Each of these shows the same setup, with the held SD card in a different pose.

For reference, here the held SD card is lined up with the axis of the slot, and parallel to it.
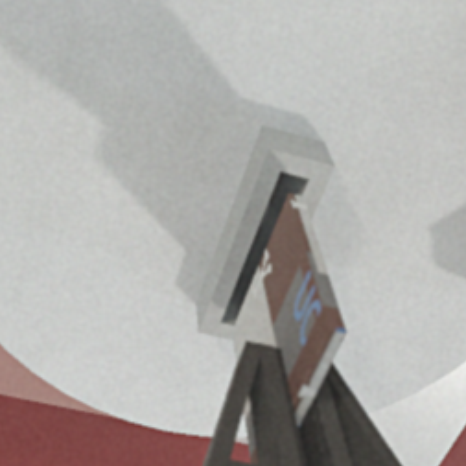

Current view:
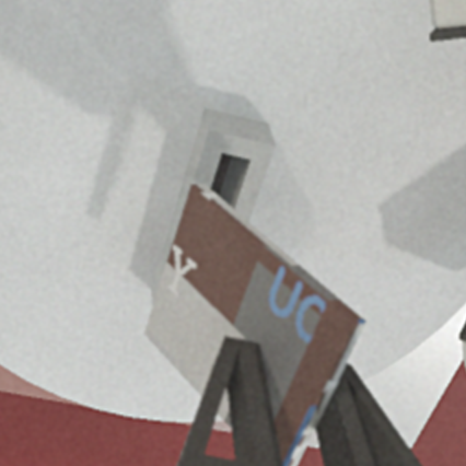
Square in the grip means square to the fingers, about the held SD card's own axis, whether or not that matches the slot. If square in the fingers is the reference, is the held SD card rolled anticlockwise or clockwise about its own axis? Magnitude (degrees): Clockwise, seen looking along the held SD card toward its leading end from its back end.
1° anticlockwise
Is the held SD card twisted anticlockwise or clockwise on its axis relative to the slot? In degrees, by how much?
2° clockwise
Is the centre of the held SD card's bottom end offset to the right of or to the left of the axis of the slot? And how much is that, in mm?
5.8 mm left
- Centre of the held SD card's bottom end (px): (171, 261)
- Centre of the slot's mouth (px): (210, 236)

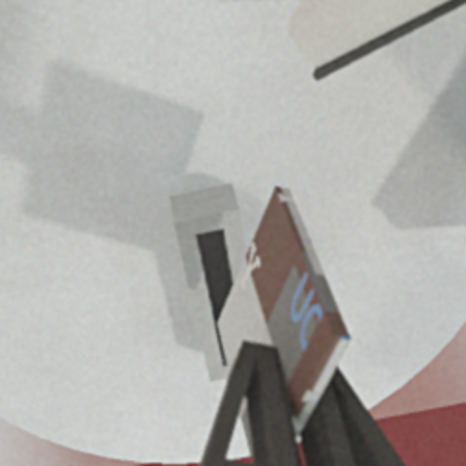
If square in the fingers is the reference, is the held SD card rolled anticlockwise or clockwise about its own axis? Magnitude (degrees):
0°
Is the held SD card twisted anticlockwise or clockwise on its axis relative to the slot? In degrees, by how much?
28° clockwise
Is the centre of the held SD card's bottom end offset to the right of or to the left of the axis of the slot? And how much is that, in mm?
5.4 mm right
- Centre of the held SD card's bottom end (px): (251, 259)
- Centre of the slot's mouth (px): (223, 302)

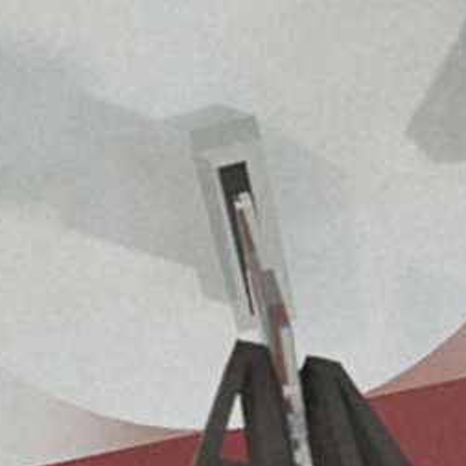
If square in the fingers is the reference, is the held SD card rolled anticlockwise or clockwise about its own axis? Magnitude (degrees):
28° anticlockwise
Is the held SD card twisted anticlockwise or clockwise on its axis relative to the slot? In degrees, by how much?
2° clockwise
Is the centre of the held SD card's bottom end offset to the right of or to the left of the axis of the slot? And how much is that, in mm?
0.0 mm
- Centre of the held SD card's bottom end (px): (253, 267)
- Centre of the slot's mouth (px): (248, 243)

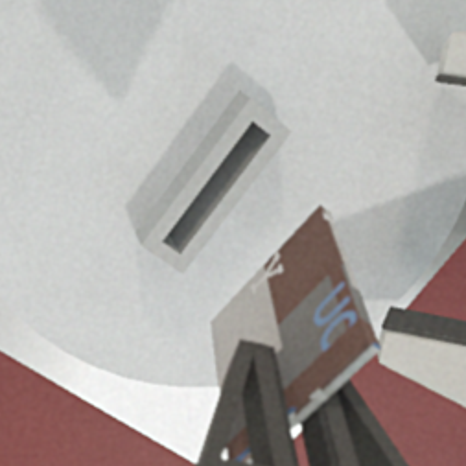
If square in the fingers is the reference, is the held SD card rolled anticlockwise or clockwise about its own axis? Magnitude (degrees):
21° clockwise
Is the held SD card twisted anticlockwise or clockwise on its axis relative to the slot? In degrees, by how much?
2° anticlockwise
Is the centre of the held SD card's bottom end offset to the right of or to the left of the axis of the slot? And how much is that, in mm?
0.3 mm left
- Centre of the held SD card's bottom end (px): (267, 268)
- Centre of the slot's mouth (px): (215, 189)

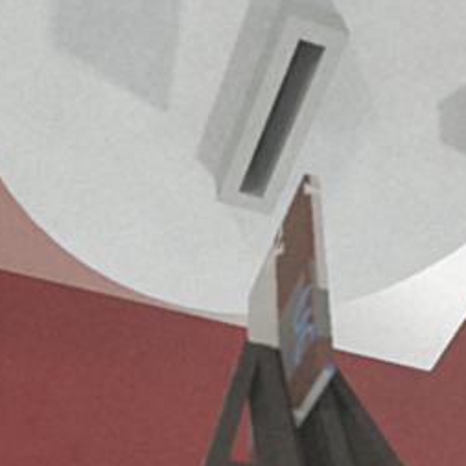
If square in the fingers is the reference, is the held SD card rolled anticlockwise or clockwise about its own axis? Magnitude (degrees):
3° anticlockwise
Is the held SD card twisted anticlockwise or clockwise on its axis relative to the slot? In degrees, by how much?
3° anticlockwise
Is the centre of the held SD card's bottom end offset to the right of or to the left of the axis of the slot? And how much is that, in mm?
3.5 mm left
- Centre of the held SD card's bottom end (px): (281, 239)
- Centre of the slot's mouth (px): (279, 123)

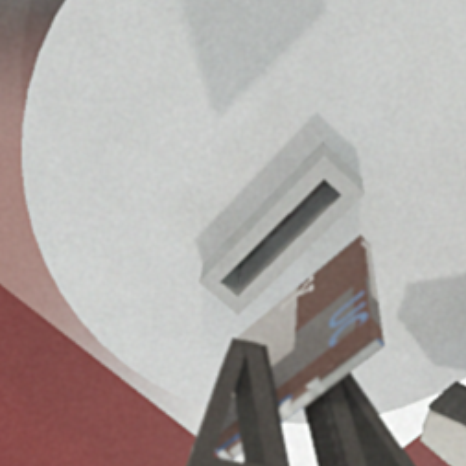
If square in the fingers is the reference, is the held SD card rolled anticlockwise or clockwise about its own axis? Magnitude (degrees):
28° clockwise
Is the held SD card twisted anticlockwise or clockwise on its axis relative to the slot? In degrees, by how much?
4° clockwise
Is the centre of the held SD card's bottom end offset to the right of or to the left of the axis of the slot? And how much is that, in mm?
3.6 mm right
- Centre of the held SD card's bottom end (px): (301, 291)
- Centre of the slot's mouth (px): (278, 240)

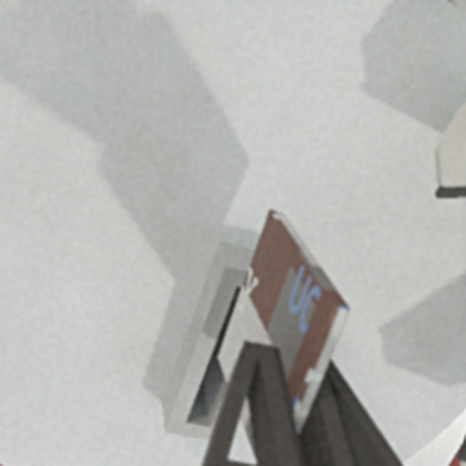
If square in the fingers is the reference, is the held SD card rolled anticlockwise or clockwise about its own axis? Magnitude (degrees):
0°
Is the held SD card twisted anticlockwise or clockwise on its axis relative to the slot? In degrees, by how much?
0°
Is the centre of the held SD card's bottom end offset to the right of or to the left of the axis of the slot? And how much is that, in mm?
6.3 mm right
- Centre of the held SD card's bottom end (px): (249, 286)
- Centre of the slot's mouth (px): (223, 360)
